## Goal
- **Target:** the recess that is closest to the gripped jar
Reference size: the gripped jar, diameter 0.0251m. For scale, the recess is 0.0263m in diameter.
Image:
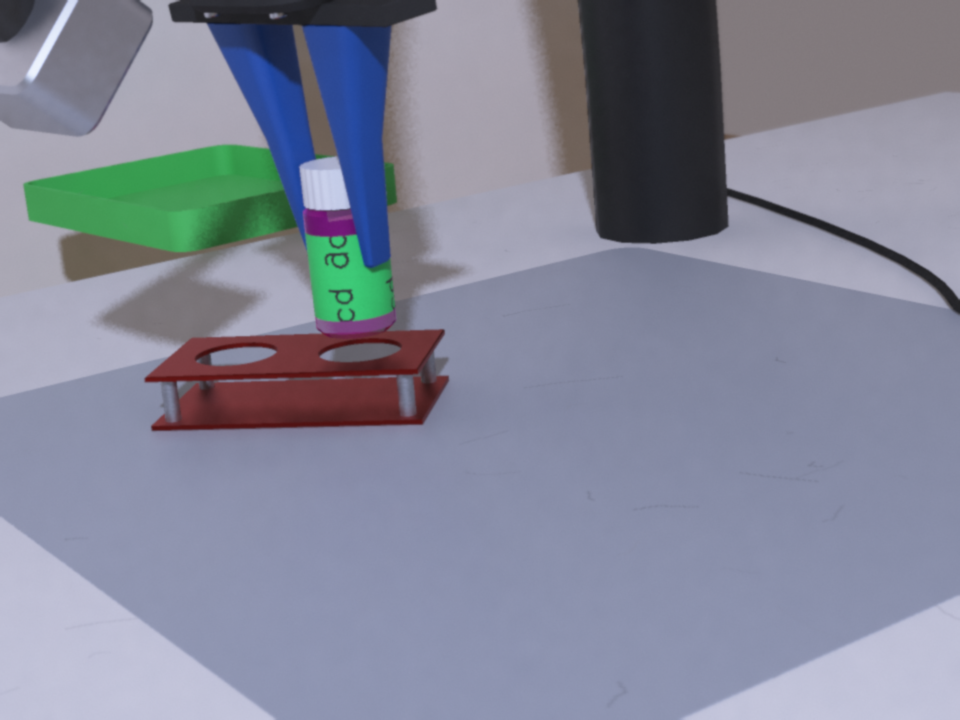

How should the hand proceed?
It's lined up and straight, so slide it straight in.
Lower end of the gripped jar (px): (357, 329)
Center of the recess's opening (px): (360, 349)
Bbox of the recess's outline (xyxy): [318, 338, 401, 361]
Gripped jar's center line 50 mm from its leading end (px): (339, 170)
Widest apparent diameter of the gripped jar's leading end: 67 px
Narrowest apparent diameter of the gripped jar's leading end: 18 px
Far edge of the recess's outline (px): (358, 338)
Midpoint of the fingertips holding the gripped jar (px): (349, 258)
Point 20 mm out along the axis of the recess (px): (353, 287)
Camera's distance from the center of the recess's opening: 53.2 cm
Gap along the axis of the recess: 6.8 mm
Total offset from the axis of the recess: 0.4 mm
